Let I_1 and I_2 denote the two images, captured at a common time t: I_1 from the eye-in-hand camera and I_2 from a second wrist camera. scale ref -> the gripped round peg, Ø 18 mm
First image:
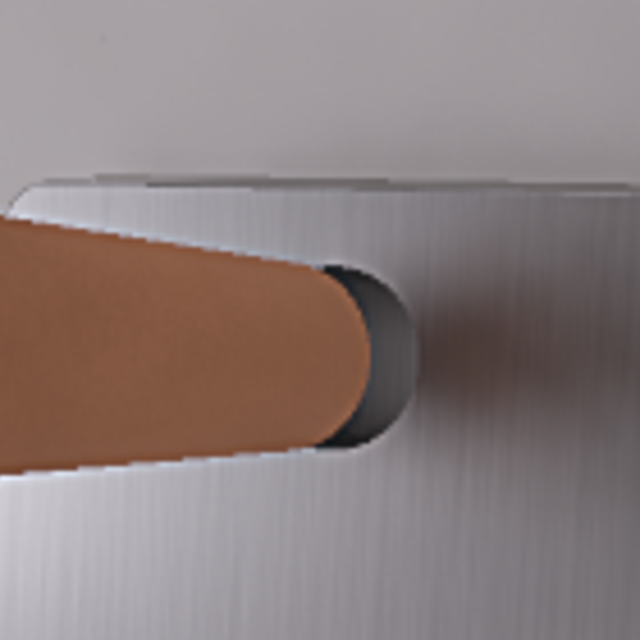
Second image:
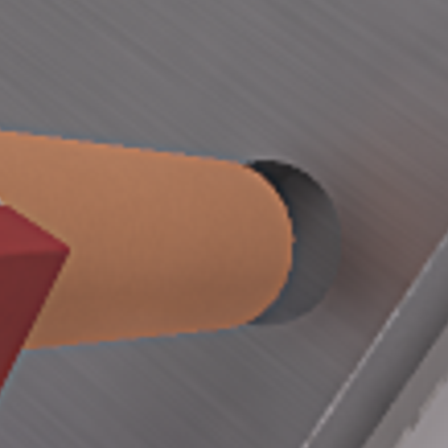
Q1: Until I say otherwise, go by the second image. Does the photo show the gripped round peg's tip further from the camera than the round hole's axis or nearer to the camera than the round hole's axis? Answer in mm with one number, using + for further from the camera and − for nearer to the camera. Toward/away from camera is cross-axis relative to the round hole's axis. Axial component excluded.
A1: 0
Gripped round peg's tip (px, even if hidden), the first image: [290, 356]
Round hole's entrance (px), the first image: [331, 358]
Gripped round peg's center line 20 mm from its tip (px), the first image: [194, 353]
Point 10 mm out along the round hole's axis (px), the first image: [291, 357]
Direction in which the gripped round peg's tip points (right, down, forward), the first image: [0.38, -0.01, 0.92]
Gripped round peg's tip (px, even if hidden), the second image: [222, 244]
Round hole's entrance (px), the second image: [264, 243]
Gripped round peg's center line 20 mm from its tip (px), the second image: [134, 243]
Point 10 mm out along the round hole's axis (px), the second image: [227, 242]
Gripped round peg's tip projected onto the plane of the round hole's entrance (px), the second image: [263, 245]
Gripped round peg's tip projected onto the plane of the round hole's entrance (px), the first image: [334, 358]
